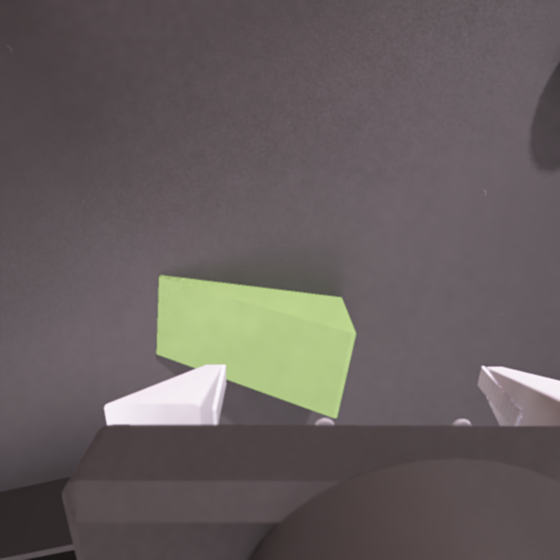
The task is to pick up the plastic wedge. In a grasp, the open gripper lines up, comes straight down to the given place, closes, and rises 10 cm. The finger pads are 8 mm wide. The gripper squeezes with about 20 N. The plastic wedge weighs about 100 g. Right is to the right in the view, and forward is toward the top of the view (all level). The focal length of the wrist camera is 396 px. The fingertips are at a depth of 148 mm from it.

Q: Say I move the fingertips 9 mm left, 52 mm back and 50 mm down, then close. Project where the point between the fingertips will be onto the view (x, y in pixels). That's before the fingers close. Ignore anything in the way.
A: (313, 404)

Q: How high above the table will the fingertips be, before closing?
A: 28 mm

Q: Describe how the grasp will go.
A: It slips out as the fingers close.

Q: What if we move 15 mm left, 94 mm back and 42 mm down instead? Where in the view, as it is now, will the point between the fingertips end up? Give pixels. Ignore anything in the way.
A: (302, 476)

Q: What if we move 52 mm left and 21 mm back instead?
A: (217, 420)
